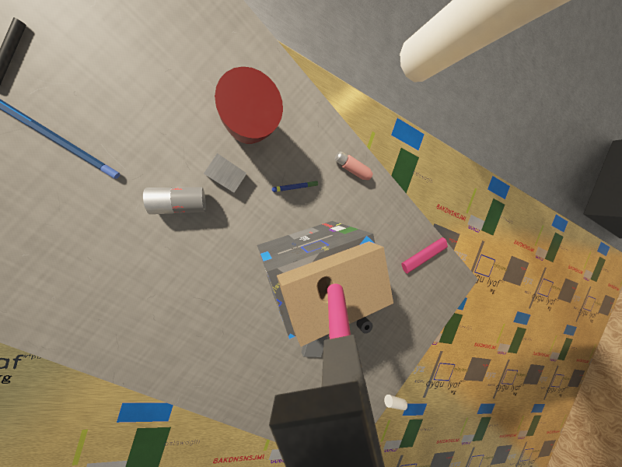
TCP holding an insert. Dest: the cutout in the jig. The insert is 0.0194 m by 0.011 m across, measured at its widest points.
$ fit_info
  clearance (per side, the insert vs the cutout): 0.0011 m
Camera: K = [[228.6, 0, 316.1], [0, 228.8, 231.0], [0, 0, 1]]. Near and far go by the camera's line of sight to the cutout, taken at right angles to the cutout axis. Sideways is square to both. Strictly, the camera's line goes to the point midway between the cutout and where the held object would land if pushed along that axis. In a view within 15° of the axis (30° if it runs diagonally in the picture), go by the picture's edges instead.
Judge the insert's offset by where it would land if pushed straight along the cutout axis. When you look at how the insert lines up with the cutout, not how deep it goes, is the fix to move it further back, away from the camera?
Yes

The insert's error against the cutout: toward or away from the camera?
Toward

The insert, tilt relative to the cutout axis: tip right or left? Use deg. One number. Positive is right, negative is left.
+23

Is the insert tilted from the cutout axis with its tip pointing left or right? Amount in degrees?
23° right

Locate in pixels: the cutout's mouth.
(326, 289)

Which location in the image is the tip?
(336, 295)

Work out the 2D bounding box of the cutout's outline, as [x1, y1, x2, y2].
[317, 277, 335, 302]

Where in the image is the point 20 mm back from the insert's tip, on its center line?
(338, 315)

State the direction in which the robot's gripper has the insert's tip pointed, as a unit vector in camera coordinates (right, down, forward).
[0.02, -0.37, 0.93]

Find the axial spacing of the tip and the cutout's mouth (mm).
22.5

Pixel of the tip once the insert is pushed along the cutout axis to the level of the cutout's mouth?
(324, 283)
